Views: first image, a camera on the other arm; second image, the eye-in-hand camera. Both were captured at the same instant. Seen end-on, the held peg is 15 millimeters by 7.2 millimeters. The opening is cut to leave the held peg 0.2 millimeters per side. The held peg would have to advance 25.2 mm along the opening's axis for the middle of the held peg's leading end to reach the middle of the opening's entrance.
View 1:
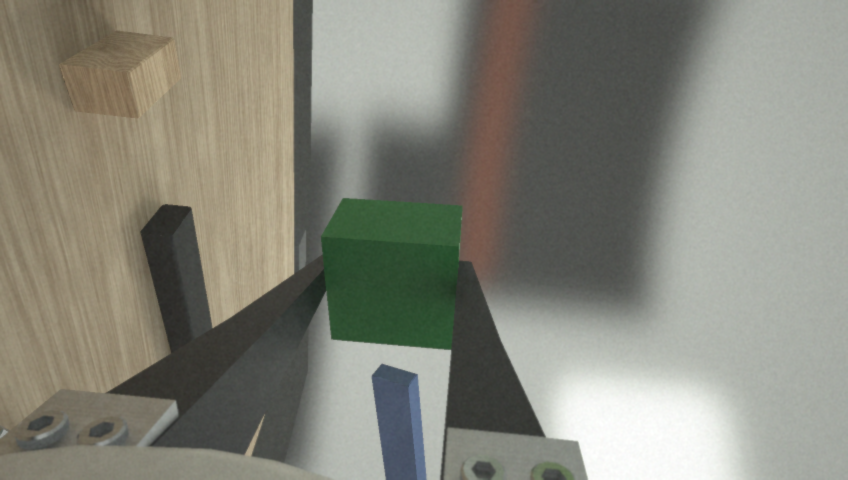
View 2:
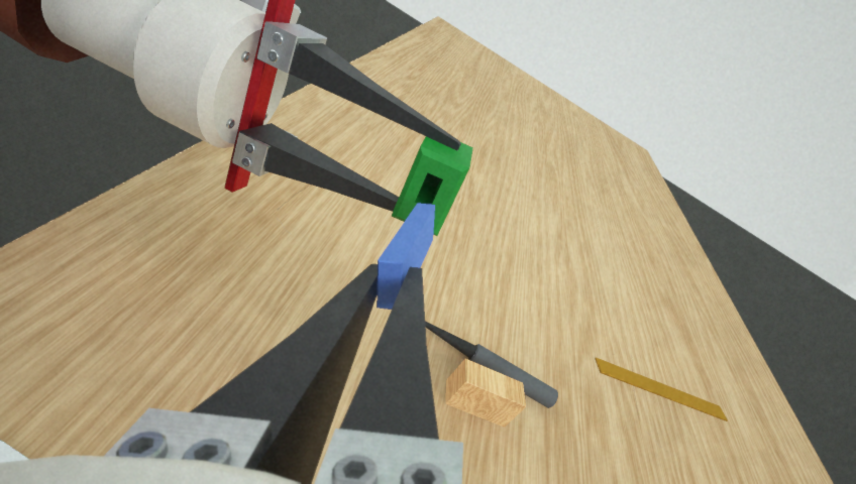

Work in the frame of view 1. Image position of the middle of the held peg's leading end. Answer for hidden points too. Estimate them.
(394, 374)

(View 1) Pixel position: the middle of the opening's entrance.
(402, 326)

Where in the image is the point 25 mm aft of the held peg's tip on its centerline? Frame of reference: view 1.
(400, 425)

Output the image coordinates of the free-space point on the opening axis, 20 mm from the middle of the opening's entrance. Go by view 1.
(402, 371)

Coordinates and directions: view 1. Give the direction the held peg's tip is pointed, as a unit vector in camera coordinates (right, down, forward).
[-0.06, -0.90, -0.44]

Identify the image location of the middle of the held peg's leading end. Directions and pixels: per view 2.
(425, 221)

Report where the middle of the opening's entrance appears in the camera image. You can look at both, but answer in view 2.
(428, 191)

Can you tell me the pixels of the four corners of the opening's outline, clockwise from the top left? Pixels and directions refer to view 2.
(427, 172), (443, 179), (430, 208), (414, 202)

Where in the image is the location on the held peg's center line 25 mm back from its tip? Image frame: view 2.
(414, 240)

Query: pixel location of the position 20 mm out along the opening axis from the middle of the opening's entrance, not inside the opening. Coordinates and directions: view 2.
(422, 206)

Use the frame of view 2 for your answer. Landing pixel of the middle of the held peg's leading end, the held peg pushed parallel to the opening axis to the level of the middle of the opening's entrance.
(432, 200)

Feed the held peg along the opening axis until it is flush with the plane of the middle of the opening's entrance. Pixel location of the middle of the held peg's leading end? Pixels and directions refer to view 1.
(393, 319)

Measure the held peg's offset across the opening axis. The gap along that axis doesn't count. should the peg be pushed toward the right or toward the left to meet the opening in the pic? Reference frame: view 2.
toward the left

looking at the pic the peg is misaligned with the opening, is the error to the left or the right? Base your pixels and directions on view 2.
to the right

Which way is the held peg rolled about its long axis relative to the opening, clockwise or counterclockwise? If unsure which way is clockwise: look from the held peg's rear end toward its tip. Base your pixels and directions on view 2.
Counterclockwise

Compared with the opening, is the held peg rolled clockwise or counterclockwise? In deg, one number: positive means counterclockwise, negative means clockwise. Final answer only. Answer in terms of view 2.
20

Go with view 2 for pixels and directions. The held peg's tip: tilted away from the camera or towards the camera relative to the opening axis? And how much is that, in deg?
5° away

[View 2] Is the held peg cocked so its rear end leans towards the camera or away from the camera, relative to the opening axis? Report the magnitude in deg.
5° towards

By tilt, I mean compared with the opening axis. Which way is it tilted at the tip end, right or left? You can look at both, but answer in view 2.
right

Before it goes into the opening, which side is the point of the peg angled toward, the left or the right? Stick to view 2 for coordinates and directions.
It's angled toward the right.

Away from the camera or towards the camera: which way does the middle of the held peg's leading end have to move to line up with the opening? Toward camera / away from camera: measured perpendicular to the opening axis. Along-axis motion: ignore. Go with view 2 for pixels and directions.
Towards

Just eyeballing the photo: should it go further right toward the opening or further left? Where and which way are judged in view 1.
It should go further right.

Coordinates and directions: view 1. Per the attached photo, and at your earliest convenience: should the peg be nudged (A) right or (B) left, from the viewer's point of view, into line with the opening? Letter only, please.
A
